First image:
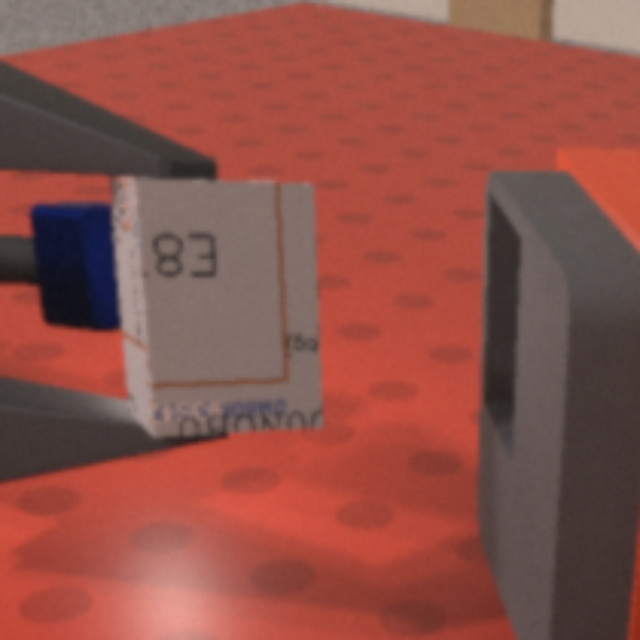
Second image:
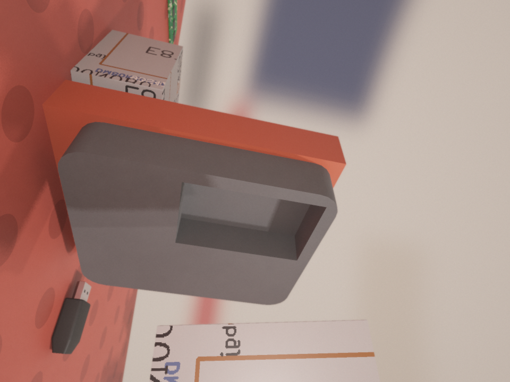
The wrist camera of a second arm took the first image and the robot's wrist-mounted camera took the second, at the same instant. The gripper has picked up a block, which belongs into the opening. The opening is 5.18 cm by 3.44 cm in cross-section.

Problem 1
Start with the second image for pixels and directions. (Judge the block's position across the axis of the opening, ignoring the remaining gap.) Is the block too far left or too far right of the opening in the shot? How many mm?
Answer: Right, 6 mm
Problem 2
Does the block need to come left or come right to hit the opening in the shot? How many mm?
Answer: Left, 6 mm
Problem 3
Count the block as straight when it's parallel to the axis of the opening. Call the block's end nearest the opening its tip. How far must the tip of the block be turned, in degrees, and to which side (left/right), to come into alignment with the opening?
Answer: 2 degrees, right
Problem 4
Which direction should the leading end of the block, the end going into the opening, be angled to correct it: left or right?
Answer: right
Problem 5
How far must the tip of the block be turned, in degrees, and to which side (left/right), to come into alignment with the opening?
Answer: 2 degrees, right
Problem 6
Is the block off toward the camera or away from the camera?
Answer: toward the camera
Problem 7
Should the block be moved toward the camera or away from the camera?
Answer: away from the camera
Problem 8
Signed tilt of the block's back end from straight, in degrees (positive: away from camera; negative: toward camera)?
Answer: +11°
